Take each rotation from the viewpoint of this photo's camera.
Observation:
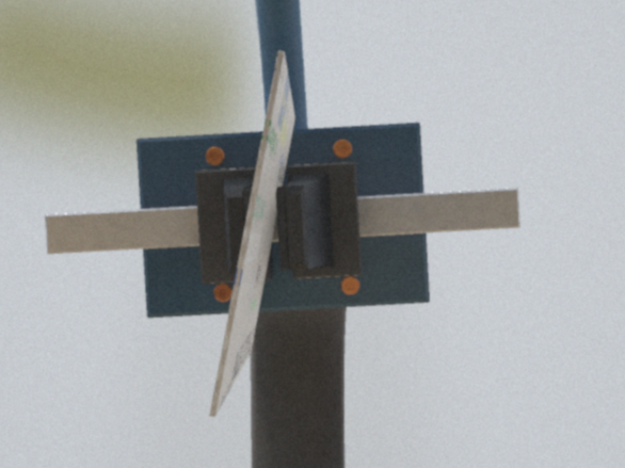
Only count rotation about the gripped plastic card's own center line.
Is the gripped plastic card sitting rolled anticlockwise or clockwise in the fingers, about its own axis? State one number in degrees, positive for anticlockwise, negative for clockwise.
-14
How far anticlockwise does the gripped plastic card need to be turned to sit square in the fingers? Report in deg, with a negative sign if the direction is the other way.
14
